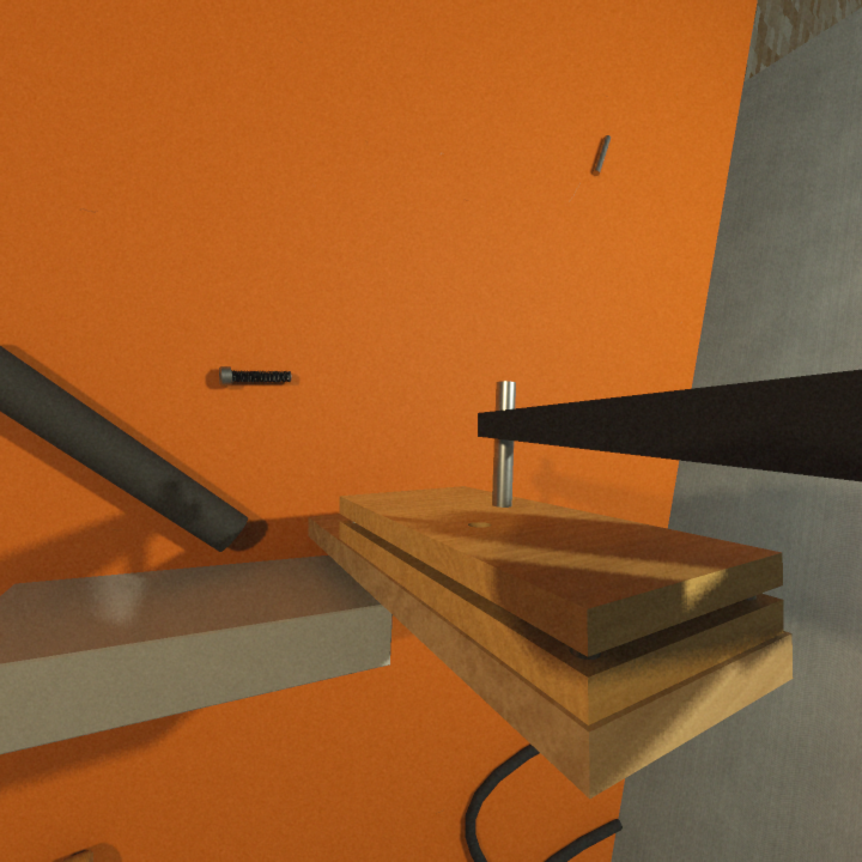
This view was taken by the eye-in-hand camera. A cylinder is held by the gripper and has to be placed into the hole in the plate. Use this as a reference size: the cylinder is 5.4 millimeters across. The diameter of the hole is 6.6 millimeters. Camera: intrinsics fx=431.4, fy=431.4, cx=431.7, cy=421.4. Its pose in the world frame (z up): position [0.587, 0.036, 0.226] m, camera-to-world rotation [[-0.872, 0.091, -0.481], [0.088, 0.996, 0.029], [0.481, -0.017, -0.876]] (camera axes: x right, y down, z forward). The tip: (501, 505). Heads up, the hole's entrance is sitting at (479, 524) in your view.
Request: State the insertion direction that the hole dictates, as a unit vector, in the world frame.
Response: [0.10, 1.00, 0.00]
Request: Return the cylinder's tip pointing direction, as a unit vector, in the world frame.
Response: [0.12, 0.99, -0.03]
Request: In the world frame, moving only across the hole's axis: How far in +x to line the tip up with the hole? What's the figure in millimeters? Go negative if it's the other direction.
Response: 2.2
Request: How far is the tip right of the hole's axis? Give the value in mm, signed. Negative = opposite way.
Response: 6.2
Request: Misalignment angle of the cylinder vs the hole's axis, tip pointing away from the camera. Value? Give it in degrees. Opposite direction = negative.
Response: 0
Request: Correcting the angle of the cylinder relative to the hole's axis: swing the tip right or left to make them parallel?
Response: Right
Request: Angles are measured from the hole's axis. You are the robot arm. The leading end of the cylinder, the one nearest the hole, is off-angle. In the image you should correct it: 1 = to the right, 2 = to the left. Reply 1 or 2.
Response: 1
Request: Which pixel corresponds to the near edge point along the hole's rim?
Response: (479, 527)
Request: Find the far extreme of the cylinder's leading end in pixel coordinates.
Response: (501, 503)
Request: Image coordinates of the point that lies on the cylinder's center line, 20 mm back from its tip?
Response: (504, 432)
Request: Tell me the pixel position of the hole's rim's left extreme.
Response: (467, 524)
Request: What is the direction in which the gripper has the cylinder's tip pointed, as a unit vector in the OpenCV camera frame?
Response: [-0.04, 1.00, 0.00]
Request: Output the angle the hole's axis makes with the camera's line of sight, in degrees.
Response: 78
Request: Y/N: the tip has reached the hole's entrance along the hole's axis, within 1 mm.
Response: No
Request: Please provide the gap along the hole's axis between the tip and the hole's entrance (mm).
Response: 6.4
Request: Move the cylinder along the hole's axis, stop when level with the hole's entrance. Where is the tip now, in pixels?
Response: (502, 529)
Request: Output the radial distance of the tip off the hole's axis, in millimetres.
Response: 7.7
